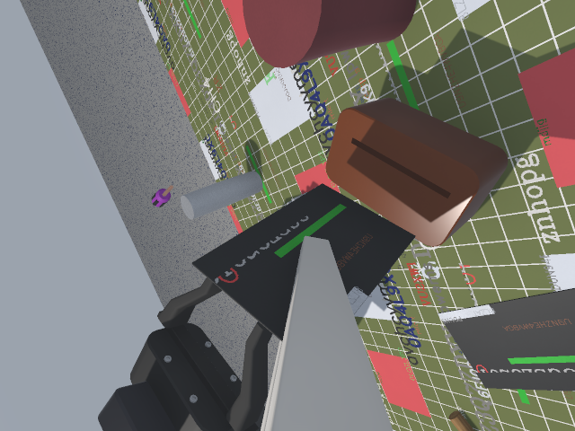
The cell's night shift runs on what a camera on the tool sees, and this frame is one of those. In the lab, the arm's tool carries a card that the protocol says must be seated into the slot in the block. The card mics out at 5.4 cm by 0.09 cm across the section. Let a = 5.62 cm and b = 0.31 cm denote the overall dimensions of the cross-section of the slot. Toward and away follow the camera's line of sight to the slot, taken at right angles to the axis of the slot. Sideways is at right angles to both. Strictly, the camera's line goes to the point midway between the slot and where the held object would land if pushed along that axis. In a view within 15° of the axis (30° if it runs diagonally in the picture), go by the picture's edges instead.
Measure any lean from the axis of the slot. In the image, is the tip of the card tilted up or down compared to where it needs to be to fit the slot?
up
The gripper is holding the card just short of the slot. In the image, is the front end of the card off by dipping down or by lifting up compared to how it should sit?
up
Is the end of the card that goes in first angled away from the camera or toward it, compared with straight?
away
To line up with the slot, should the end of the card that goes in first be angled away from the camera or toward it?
toward
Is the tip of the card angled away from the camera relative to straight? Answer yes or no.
yes
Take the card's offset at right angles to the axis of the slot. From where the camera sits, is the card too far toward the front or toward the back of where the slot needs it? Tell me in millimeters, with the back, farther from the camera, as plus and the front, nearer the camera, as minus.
+18.0 mm
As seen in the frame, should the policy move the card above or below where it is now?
Above
